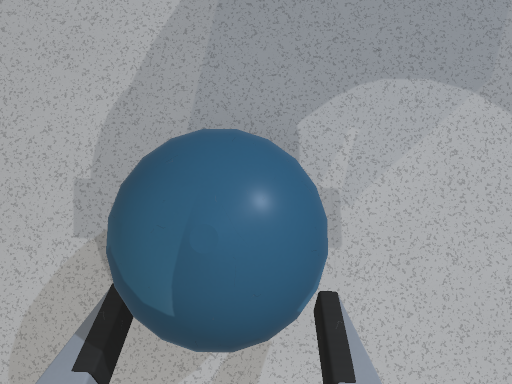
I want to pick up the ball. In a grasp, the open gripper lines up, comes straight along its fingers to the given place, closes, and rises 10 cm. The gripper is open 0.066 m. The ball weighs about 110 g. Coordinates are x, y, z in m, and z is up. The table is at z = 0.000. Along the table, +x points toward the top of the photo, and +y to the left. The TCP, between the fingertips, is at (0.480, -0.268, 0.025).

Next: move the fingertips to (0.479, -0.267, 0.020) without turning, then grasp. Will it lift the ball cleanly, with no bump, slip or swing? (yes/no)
no

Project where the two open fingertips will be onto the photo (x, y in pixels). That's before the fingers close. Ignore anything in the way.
(137, 293) and (310, 300)
